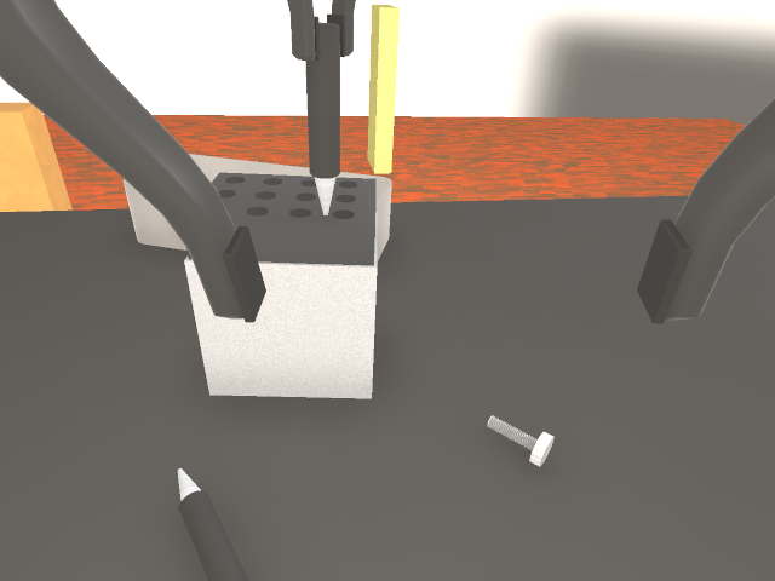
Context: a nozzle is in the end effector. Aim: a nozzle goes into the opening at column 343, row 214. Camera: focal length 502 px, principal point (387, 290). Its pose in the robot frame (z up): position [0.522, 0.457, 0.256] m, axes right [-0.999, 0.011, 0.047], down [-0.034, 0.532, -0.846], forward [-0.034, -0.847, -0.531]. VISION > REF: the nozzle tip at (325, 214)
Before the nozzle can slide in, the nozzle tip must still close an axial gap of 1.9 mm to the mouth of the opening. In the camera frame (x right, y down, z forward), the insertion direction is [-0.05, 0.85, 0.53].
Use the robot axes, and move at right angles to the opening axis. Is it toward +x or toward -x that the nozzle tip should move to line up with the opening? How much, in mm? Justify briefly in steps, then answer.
Move to the right ≈ 9.6 mm, along [-1.00, -0.08, 0.00]
Move away from the viewer ≈ 4.7 mm, along [0.08, -1.00, 0.00]
x: 9.6 × -1.0 + 4.7 × 0.08 = -9.2 mm
Answer: -x, 9.2 mm
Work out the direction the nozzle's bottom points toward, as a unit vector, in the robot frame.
[0.00, 0.00, -1.00]
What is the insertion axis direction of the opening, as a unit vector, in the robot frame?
[0.00, 0.00, -1.00]
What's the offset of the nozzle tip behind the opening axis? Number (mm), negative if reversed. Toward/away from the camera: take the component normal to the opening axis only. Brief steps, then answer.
Bottom at (325, 214), opening at (343, 214)
Gap along the axis ≈ 1.9 mm
Pushed straight in, it lands at (325, 217)
Its miss has a component of 3.5 px toward the viewer
Scale that way ≈ 0.74 px/mm
Offset = 3.5 / 0.74 = 4.7 mm
Answer: -4.7
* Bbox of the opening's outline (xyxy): [331, 210, 354, 219]
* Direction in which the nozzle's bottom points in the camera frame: [-0.05, 0.85, 0.53]
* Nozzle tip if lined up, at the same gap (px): (343, 211)
